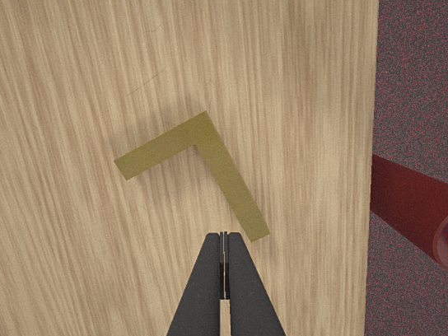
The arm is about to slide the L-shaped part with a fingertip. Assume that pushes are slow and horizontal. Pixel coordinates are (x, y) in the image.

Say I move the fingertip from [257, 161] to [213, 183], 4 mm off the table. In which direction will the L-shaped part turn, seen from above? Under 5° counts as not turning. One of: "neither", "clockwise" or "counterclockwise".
clockwise
